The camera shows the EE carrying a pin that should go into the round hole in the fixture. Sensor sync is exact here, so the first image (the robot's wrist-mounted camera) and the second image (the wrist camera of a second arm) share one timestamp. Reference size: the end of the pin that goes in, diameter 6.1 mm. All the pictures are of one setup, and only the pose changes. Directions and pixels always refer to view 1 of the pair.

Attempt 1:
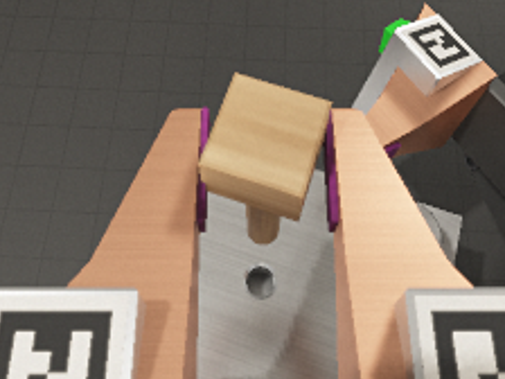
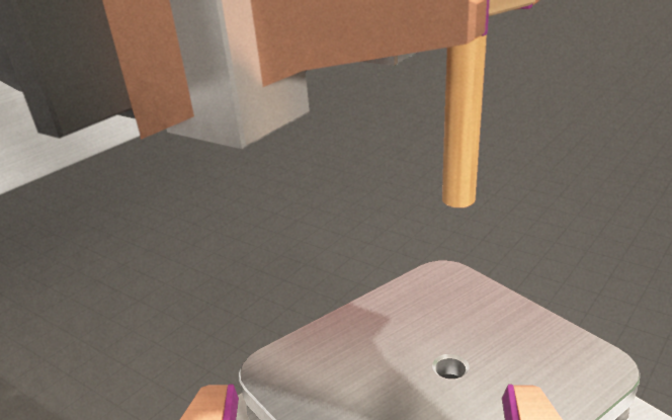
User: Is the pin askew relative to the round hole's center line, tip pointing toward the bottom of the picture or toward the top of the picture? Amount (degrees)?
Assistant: 0°
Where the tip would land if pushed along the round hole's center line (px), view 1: [260, 281]

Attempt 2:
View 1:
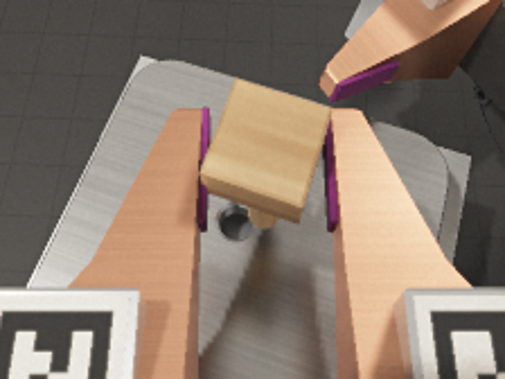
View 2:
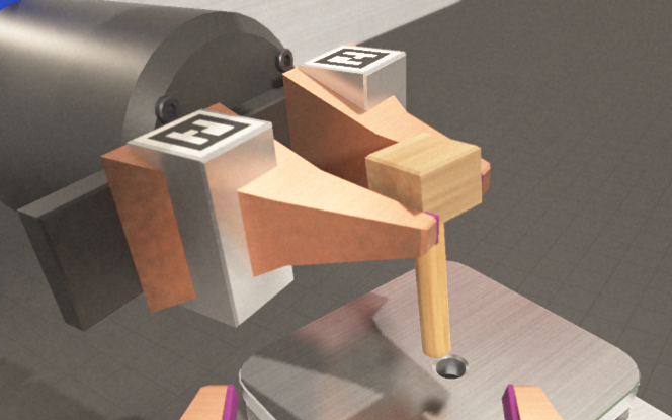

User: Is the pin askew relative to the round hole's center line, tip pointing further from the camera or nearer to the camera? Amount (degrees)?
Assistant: 5° further
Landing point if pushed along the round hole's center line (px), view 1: [263, 226]

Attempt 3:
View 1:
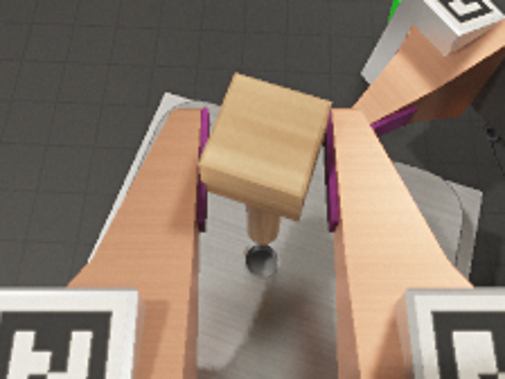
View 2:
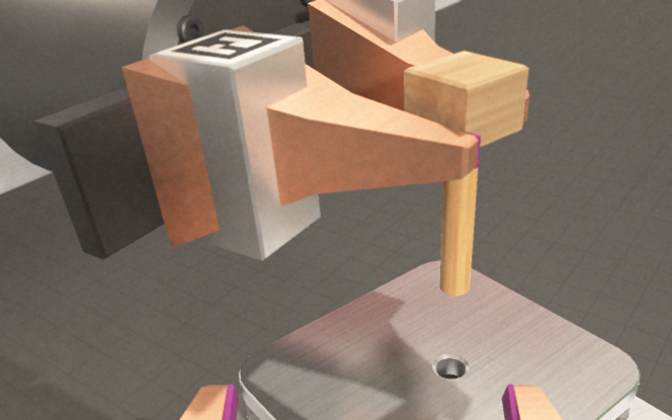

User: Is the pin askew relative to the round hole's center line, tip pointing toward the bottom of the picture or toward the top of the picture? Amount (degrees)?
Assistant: 0°
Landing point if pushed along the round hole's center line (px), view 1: [261, 259]
